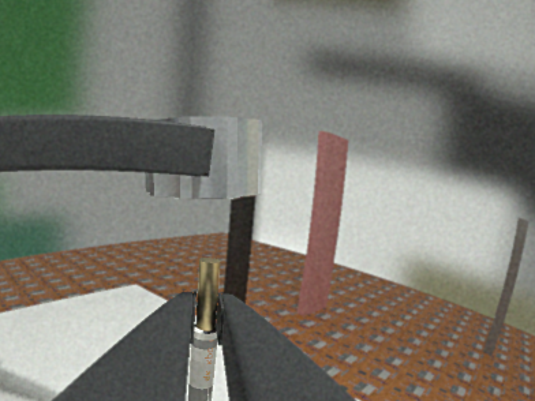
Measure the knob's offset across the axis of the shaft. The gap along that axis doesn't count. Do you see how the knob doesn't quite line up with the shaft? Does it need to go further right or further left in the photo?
It needs to go further right.
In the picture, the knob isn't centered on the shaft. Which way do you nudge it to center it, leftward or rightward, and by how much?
Rightward, 3.3 mm
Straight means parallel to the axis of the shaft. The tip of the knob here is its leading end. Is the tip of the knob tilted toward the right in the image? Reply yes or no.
yes
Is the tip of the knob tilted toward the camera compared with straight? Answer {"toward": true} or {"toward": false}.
{"toward": false}
